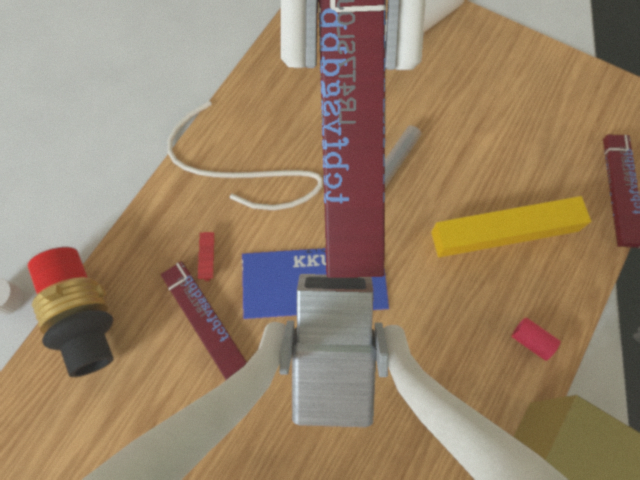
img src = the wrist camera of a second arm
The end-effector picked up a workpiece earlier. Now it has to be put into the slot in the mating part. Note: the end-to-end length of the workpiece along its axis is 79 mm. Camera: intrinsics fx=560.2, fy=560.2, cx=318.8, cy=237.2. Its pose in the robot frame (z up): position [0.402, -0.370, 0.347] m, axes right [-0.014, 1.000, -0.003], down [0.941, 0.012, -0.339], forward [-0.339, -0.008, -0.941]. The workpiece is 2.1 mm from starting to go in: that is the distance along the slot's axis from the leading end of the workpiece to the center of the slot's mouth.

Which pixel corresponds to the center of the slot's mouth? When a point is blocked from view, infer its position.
(335, 282)
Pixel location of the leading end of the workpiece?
(355, 272)
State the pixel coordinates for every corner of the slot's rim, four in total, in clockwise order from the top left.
(305, 276), (365, 277), (366, 289), (303, 288)
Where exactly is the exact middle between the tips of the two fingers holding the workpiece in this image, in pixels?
(350, 68)
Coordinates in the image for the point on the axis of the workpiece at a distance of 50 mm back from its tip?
(352, 86)
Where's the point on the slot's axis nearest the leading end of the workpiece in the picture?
(335, 275)
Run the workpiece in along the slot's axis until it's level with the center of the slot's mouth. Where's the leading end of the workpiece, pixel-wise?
(355, 279)
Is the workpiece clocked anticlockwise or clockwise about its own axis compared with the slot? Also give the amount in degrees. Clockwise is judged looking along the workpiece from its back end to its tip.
clockwise, 1°
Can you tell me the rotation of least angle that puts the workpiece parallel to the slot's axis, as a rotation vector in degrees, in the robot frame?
[-1, 0, -2]
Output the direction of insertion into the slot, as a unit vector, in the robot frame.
[0.79, 0.00, -0.61]
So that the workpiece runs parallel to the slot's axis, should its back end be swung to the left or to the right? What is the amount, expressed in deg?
right, 2°
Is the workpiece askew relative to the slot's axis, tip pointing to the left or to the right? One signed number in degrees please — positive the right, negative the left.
2
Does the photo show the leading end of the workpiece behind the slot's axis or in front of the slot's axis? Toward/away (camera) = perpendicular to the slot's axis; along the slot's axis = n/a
behind
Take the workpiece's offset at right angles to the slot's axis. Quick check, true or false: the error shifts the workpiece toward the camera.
False
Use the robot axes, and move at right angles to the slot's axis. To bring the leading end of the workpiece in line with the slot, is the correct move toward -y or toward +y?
-y
